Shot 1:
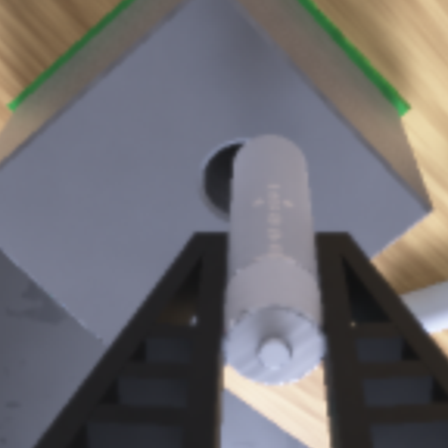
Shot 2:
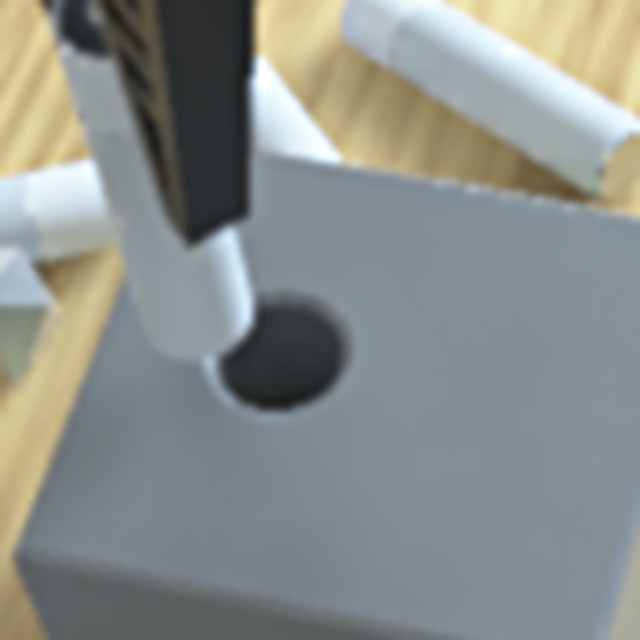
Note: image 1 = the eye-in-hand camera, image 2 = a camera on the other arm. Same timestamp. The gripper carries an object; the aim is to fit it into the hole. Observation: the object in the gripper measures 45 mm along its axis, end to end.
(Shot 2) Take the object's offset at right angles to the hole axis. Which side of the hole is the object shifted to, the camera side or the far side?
The far side, 2 mm.
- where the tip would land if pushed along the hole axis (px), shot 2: [208, 354]
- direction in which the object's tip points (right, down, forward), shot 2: [0.06, 0.49, 0.87]
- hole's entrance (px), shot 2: [278, 352]
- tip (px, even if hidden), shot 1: [269, 167]
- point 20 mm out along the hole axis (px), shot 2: [249, 230]
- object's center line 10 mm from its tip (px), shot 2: [180, 255]
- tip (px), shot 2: [197, 316]
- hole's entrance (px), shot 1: [244, 183]
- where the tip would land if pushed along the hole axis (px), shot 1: [269, 148]
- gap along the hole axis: 7 mm
